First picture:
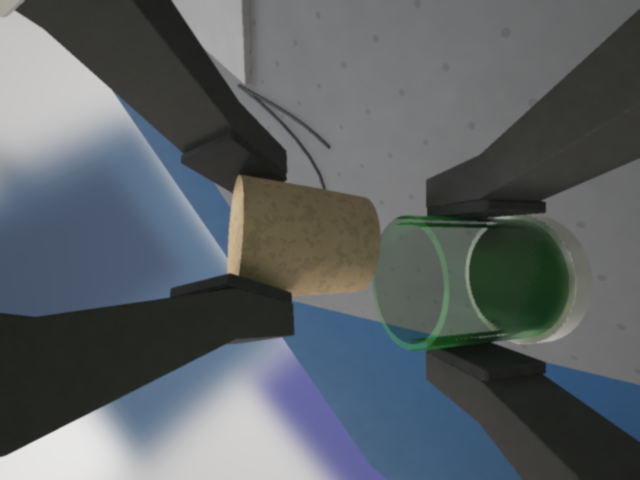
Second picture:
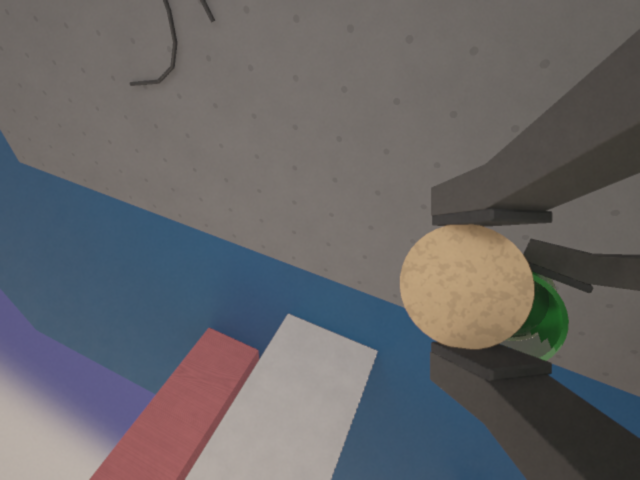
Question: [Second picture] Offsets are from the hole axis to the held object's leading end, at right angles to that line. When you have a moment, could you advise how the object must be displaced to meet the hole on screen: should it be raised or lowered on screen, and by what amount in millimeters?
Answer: Lowered, 13.3 mm
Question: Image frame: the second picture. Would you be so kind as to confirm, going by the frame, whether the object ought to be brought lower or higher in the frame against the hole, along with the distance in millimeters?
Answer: Lower, 13.3 mm
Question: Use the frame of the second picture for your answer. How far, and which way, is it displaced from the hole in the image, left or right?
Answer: 11.1 mm left
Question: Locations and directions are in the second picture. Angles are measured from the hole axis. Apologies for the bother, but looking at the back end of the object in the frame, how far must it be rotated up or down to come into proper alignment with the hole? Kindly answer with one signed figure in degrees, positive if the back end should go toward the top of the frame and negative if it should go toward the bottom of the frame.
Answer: -3°
